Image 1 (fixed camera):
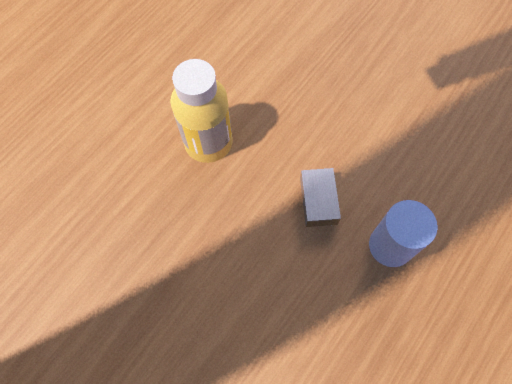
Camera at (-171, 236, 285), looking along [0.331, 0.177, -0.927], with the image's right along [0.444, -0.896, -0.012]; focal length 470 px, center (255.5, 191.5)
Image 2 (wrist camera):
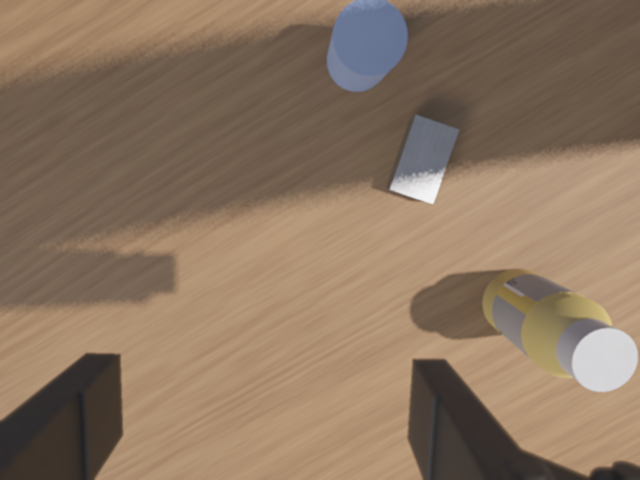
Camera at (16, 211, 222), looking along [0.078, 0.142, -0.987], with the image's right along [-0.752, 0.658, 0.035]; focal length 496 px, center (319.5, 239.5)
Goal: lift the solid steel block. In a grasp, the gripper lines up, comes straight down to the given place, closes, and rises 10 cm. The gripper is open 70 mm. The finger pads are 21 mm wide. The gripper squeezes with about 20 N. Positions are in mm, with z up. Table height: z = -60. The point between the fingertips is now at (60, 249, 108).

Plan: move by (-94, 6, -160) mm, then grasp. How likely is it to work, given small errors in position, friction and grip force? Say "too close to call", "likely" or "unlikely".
likely

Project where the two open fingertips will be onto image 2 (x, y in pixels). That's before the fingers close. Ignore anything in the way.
(358, 157) and (484, 161)

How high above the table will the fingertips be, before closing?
8 mm

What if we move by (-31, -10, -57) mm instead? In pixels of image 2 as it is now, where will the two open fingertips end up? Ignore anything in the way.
(224, 240) and (424, 245)

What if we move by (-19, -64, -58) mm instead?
(88, 147) and (296, 154)
